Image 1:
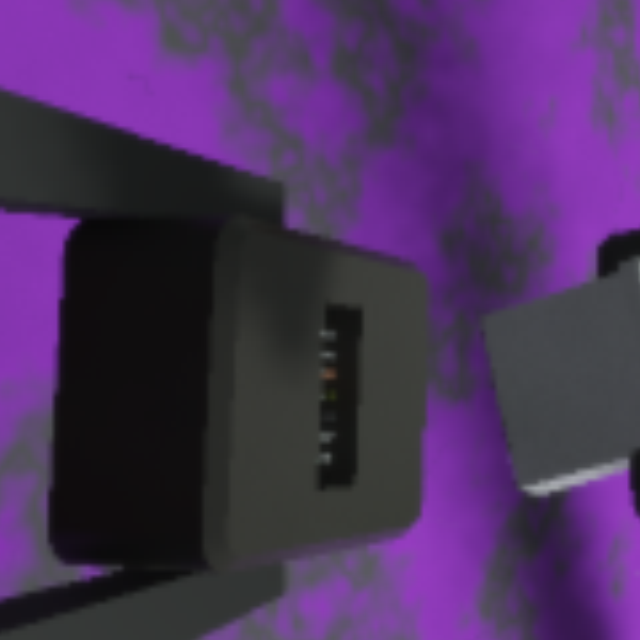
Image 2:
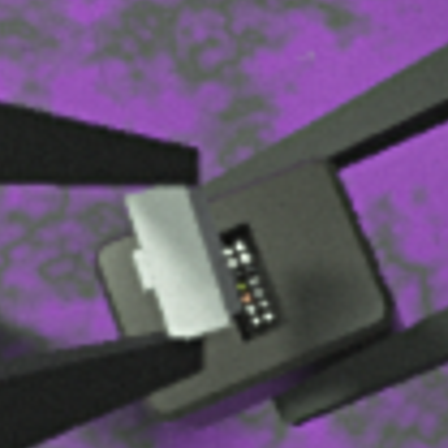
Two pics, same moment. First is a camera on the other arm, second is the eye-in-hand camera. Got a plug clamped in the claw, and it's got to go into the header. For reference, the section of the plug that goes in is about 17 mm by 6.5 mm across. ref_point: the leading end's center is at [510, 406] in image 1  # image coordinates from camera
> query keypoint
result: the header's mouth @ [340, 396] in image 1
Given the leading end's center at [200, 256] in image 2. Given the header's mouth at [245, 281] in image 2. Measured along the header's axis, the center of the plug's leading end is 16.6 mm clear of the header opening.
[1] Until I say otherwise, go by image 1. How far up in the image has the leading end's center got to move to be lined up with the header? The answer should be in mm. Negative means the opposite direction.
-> 1

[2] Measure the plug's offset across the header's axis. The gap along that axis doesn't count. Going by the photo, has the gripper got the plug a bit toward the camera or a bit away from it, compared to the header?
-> A bit away from the camera, 2 mm.

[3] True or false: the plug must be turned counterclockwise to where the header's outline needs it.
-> True

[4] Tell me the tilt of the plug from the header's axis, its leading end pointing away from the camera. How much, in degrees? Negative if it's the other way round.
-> 0

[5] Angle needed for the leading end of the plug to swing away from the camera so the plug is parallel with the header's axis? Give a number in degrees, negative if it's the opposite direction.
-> 0

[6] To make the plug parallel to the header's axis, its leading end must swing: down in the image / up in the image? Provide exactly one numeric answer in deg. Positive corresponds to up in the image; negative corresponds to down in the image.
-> 17

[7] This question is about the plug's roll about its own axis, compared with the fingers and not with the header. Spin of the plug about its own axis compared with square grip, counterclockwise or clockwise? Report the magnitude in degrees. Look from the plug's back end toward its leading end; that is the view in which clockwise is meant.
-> 16° counterclockwise
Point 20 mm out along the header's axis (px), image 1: [536, 399]
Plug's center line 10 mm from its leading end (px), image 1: [606, 377]
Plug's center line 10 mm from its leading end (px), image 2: [187, 259]
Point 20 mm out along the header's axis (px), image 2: [210, 249]
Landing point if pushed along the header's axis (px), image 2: [230, 282]
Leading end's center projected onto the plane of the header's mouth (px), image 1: [351, 403]
